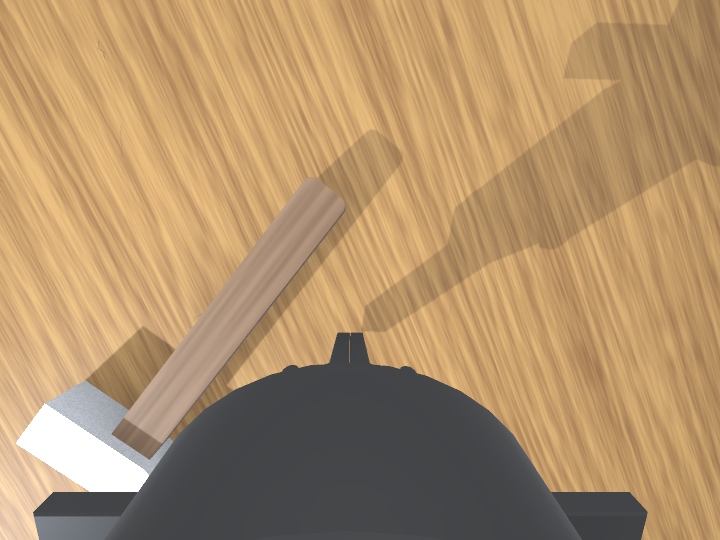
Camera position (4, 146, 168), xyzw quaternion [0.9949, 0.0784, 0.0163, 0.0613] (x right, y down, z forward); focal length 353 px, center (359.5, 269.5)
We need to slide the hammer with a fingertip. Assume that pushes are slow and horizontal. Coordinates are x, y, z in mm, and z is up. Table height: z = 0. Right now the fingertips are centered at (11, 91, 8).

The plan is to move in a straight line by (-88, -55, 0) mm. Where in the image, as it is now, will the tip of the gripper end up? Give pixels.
(148, 428)

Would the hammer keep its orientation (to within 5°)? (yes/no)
no
